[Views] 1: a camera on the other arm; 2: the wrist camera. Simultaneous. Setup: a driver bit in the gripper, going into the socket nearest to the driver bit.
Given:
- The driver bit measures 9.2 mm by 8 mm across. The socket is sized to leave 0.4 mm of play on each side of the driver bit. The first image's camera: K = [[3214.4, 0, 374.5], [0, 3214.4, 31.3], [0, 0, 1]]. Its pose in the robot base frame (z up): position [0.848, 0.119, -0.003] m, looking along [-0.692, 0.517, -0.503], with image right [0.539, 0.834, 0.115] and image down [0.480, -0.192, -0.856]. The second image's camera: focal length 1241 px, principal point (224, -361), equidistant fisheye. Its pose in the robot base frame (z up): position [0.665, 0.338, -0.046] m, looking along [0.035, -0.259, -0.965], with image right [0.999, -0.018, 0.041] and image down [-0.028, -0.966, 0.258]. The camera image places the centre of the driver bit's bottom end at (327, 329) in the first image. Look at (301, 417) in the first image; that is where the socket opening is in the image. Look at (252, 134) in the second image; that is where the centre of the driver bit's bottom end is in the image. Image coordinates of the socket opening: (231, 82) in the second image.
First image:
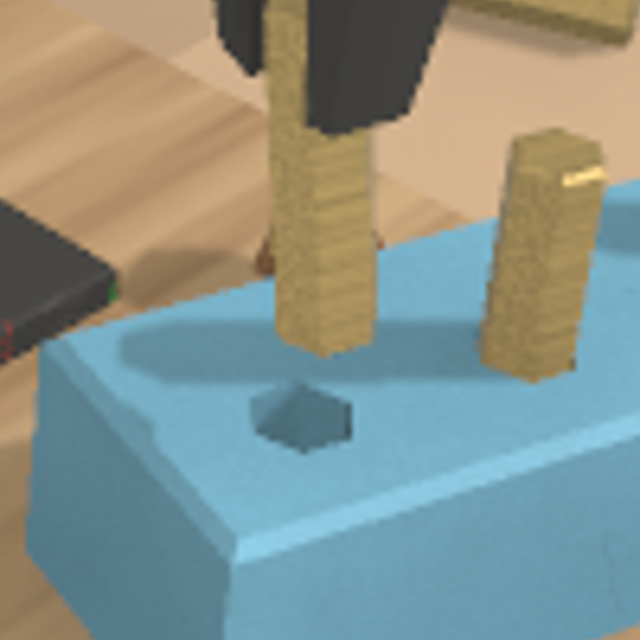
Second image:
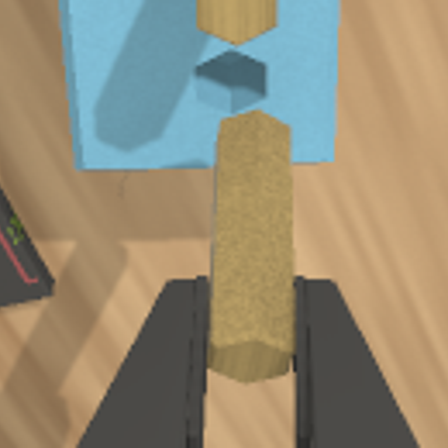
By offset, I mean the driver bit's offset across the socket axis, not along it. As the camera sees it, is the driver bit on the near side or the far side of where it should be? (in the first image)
the near side

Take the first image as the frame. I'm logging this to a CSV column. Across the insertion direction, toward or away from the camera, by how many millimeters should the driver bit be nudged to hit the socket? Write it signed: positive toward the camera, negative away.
-1.5

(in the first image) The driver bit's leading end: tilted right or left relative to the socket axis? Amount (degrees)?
7.6 degrees right

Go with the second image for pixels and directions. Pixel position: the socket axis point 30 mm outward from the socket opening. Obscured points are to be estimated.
(244, 249)

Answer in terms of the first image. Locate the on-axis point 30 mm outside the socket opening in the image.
(339, 122)

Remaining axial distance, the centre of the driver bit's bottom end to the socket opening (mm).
10.6 mm

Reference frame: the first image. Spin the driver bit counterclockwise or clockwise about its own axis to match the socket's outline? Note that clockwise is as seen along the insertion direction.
Counterclockwise

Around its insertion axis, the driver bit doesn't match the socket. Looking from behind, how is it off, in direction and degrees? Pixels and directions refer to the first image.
Clockwise by 7.9°

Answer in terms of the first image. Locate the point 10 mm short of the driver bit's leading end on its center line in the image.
(324, 230)

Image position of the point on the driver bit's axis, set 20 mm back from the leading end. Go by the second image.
(251, 267)

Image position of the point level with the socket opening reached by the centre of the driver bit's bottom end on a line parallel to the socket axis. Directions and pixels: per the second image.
(247, 81)

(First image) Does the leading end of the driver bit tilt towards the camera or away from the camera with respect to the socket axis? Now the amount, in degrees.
0.8 degrees away

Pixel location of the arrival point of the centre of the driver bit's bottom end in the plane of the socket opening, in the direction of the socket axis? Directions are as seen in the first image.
(314, 429)
